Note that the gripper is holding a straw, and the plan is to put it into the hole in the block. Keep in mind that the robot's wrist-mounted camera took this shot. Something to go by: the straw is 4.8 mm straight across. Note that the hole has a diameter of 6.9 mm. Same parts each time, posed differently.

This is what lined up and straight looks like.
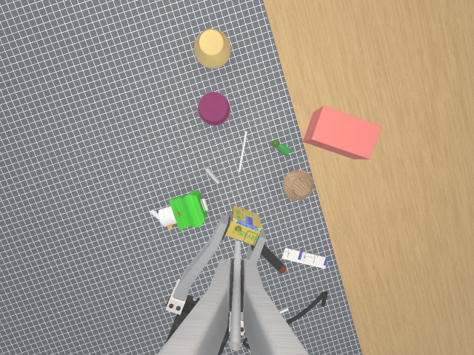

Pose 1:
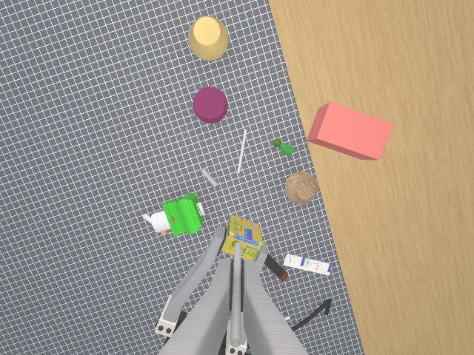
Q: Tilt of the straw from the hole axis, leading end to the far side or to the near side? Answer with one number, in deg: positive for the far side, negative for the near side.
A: 3.5
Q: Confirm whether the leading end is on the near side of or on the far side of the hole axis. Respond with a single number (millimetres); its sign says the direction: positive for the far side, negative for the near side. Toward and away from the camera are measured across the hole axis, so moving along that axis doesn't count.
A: 0
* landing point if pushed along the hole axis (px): [237, 244]

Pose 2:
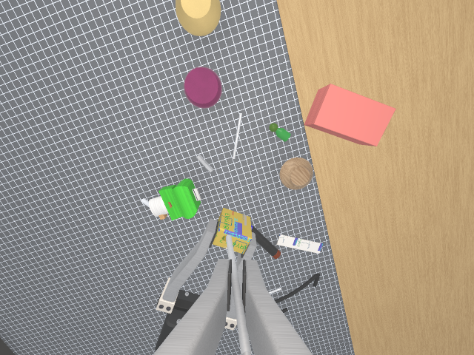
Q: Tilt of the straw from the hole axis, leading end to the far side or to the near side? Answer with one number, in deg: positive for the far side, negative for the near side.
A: 1.2
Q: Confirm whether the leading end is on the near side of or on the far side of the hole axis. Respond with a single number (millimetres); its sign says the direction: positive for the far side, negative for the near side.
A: -9
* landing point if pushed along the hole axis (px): [229, 230]

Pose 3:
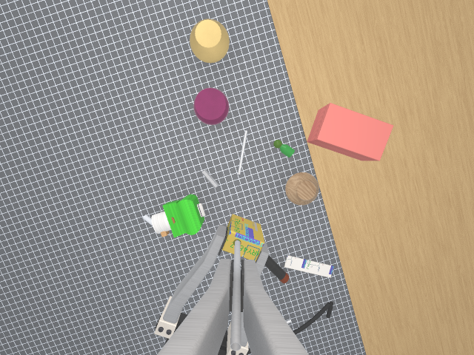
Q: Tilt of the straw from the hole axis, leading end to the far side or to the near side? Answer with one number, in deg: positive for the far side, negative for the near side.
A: -0.4
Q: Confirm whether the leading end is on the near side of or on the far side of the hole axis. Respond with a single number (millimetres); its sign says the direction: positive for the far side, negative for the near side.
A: 0
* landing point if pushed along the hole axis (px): [237, 242]

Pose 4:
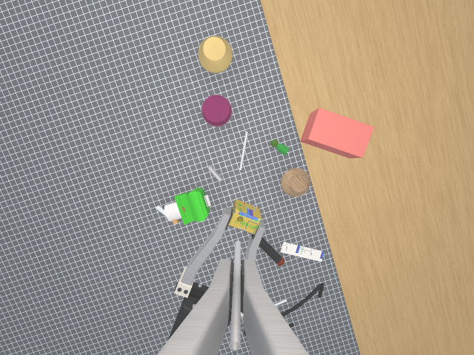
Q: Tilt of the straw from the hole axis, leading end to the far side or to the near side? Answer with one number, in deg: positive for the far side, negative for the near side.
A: 0.0
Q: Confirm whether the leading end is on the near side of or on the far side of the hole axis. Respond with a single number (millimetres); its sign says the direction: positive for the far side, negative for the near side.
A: 0
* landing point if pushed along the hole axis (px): [238, 219]

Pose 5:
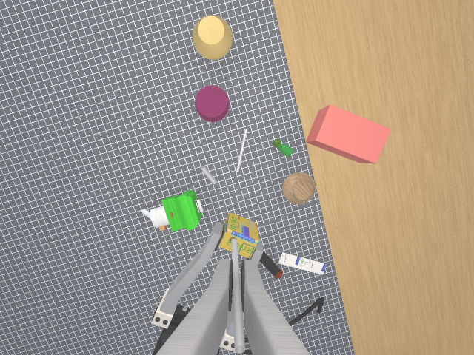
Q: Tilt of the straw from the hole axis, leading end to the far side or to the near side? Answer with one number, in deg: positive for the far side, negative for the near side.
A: -1.2
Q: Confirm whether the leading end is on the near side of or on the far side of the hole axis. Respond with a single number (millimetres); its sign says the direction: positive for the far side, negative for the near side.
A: -4
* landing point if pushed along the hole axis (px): [234, 236]

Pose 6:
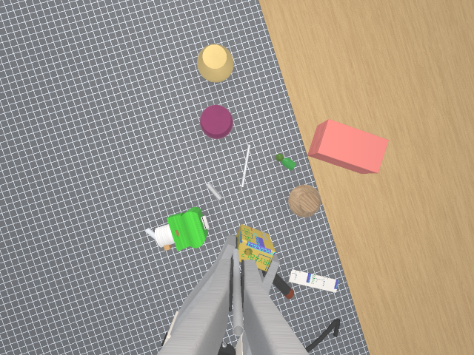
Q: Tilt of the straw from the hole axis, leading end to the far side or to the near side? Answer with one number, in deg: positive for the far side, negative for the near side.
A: 5.9
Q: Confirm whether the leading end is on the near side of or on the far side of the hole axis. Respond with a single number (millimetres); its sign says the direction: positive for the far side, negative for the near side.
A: -1
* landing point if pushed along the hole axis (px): [235, 250]

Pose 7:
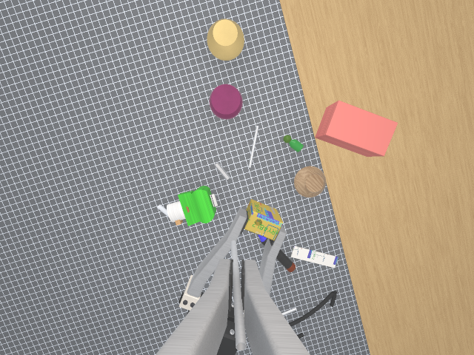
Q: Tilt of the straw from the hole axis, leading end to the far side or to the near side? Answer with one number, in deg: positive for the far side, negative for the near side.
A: -0.8
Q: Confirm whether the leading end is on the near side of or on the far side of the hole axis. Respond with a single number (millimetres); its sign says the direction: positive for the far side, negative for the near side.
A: 8
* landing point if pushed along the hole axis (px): [234, 231]
